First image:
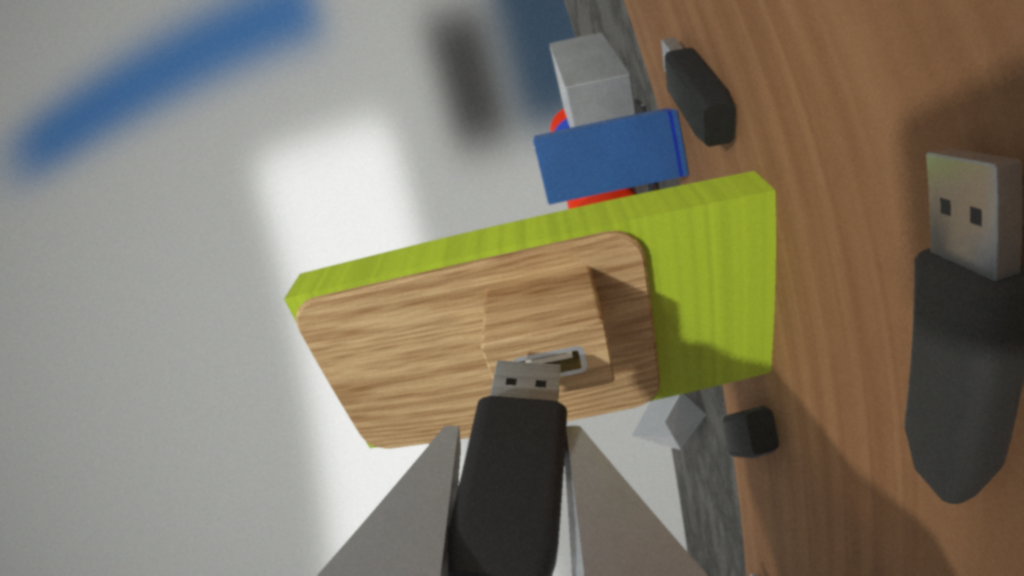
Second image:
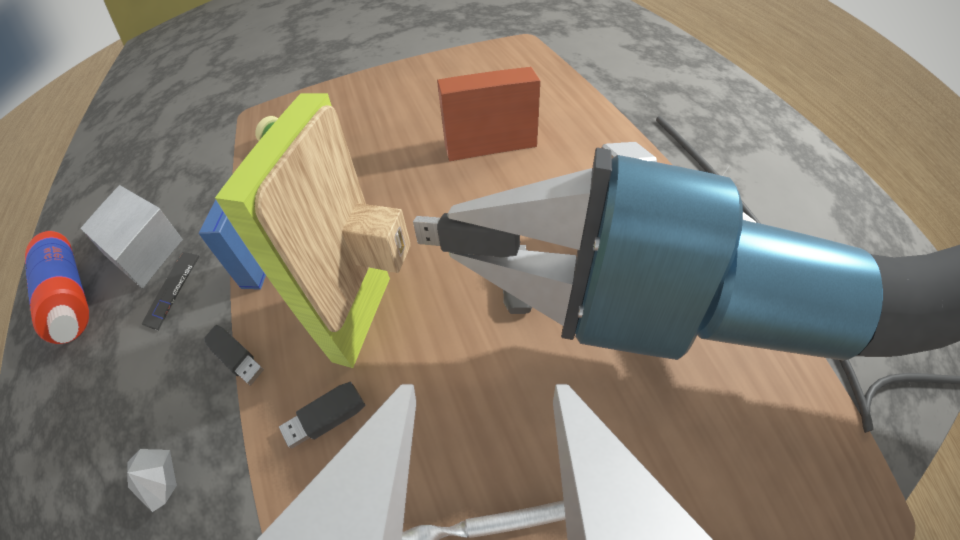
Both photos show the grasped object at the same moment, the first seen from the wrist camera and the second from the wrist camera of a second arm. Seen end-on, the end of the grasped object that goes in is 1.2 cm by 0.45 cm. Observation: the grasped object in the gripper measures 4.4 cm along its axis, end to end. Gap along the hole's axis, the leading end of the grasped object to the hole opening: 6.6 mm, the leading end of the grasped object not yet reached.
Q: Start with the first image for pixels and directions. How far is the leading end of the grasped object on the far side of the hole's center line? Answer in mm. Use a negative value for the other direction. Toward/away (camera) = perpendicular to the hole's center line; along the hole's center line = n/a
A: -5
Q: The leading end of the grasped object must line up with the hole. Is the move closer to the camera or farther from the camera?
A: farther
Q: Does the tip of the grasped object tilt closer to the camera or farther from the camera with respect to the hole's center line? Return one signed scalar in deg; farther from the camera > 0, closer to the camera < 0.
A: -1.4
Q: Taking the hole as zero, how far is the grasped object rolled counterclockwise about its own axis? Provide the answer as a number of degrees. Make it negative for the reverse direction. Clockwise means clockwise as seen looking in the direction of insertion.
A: -14.1
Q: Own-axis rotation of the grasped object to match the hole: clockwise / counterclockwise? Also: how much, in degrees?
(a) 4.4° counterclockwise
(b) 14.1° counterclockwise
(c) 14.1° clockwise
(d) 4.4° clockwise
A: b
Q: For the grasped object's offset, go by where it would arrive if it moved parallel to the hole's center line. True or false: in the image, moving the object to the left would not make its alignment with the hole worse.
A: False
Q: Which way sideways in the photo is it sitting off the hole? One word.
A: left
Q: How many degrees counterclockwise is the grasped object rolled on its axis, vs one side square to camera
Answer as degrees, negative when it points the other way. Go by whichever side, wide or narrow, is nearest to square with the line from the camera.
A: 4.7
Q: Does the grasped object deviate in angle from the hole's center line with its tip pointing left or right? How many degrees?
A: 6.8° right
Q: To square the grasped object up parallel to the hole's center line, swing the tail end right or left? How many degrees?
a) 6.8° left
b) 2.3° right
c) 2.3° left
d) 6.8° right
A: d
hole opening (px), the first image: (550, 365)
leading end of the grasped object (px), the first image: (528, 370)
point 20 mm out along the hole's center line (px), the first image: (556, 438)
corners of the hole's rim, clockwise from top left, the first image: (517, 361), (578, 349), (582, 368), (522, 379)
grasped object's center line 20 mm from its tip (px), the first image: (517, 453)
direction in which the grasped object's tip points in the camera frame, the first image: [0.12, -0.54, 0.83]
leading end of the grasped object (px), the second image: (416, 230)
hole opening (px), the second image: (400, 242)
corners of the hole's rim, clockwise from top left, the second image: (399, 228), (404, 246), (400, 255), (395, 237)
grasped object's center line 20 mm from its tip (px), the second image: (460, 233)
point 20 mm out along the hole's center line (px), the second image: (443, 249)
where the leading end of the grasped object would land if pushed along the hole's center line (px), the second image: (402, 227)
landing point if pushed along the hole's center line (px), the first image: (527, 348)
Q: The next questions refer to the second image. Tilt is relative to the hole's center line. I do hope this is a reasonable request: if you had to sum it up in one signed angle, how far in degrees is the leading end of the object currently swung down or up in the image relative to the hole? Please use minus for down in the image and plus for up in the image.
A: -4.0°
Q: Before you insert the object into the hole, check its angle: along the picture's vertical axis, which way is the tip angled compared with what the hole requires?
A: Down
